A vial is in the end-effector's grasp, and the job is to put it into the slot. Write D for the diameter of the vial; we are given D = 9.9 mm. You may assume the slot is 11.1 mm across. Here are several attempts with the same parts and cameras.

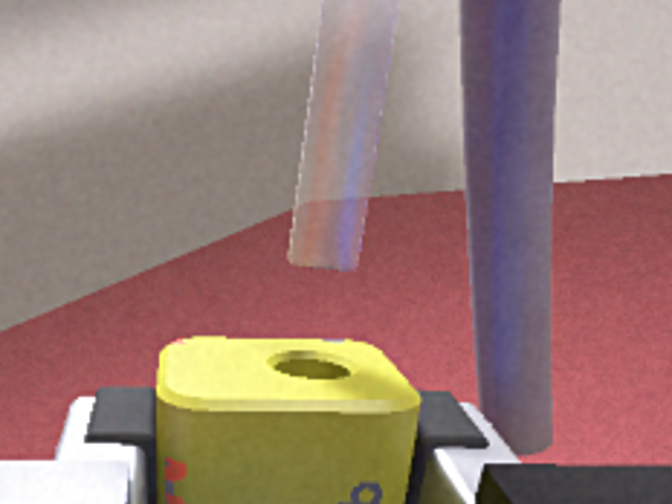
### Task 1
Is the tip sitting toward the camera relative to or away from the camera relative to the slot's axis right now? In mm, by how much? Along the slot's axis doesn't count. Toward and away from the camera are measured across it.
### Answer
Away, 4.8 mm

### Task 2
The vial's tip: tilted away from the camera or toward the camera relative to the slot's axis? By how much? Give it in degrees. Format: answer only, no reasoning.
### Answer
Toward, 9 degrees

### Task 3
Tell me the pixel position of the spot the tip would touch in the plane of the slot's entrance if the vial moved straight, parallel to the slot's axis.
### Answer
[313, 354]

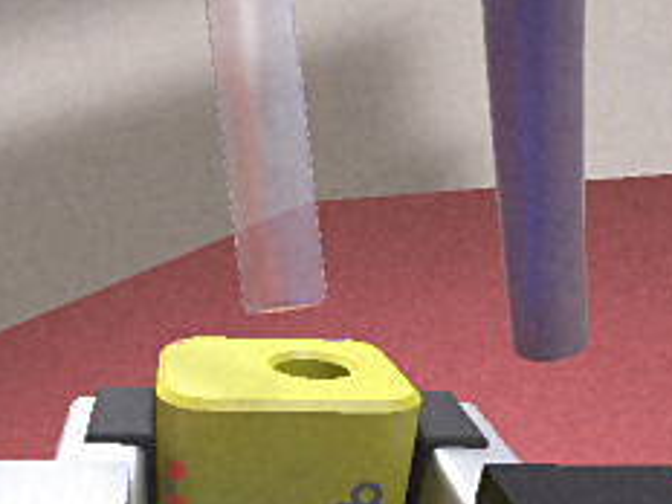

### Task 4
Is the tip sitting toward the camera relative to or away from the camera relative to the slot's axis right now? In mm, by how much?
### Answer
Toward, 14.1 mm

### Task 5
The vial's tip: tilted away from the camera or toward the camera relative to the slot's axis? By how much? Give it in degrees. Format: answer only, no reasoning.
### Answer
Toward, 16 degrees

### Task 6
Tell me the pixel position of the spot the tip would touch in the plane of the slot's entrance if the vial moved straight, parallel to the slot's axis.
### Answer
[278, 396]

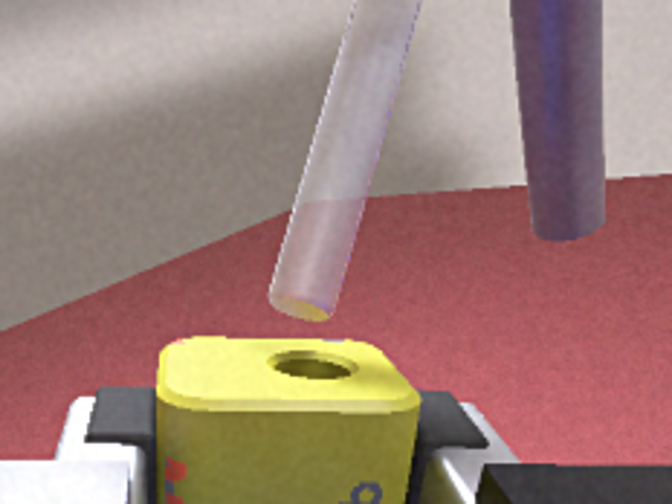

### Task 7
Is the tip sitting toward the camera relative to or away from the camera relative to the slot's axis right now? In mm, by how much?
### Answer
Away, 4.3 mm

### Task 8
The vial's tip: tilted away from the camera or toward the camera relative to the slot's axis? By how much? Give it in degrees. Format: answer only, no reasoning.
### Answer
Toward, 30 degrees

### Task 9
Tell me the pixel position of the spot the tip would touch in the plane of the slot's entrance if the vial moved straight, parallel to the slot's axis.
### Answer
[295, 353]

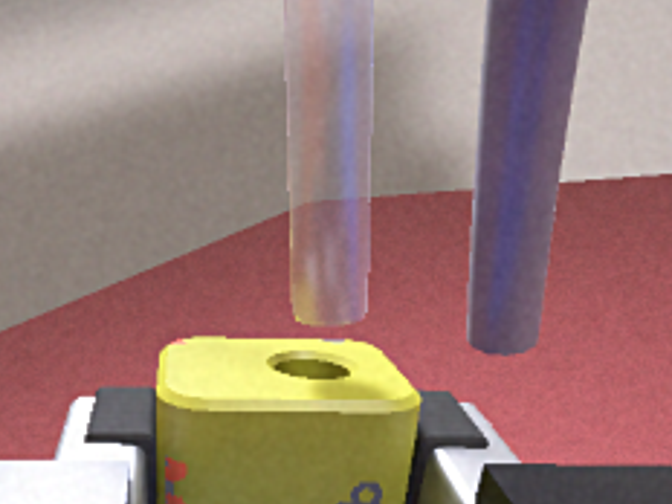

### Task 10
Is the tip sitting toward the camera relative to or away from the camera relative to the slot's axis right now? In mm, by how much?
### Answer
Toward, 3.8 mm

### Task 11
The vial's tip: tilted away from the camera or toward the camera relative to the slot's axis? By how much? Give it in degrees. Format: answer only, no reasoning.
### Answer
Away, 2 degrees

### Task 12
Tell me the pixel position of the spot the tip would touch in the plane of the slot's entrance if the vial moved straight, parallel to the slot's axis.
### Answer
[323, 373]

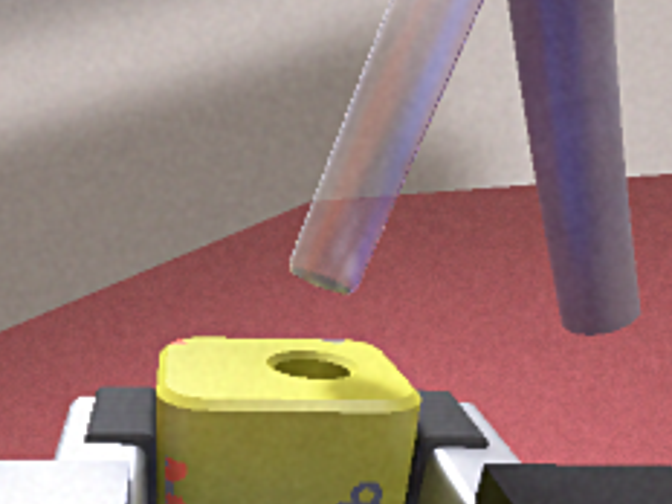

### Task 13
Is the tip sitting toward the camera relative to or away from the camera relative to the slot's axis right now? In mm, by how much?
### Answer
Away, 0.3 mm

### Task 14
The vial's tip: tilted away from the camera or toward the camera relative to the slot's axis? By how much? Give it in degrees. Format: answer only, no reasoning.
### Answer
0 degrees

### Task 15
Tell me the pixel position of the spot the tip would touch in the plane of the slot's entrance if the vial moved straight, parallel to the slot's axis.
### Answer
[313, 363]
